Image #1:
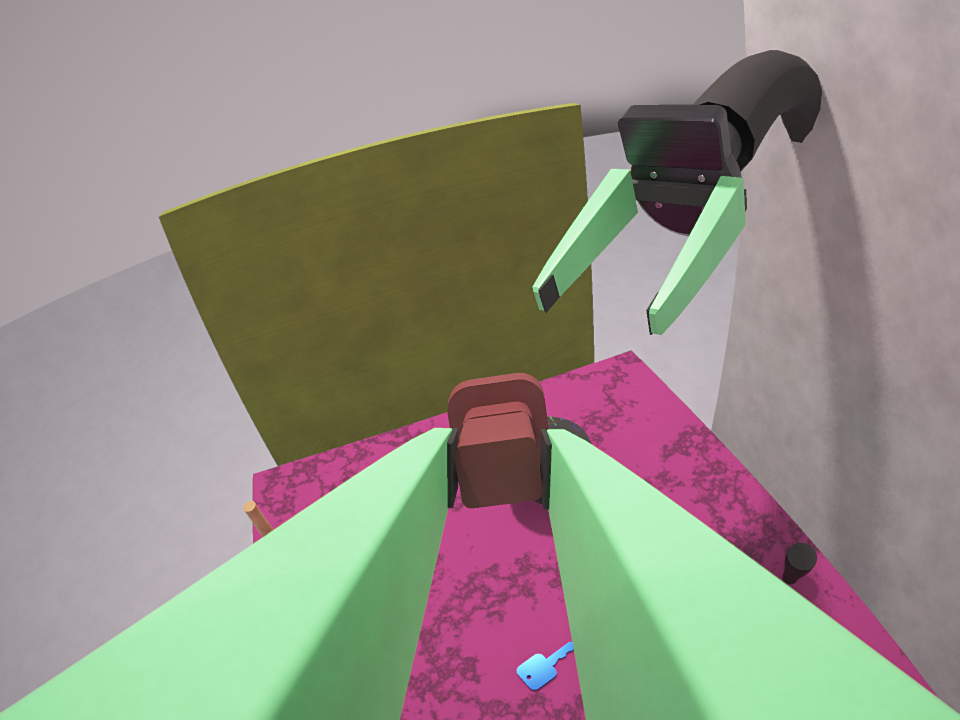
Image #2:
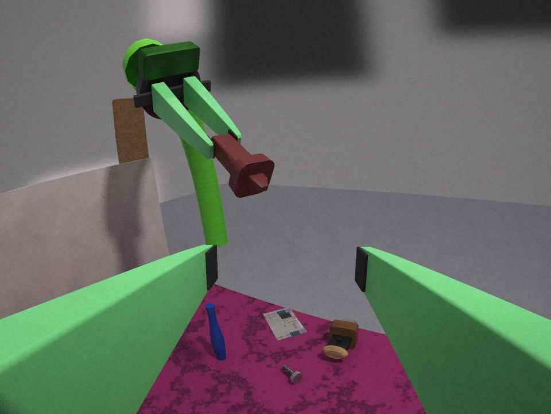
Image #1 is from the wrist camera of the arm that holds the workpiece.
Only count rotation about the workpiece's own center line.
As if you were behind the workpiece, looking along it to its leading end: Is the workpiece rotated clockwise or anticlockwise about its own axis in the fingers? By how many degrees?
Anticlockwise, 9°
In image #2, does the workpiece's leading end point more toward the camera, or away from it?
Toward
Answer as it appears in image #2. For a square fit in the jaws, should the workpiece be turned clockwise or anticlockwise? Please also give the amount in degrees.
Anticlockwise, 9°
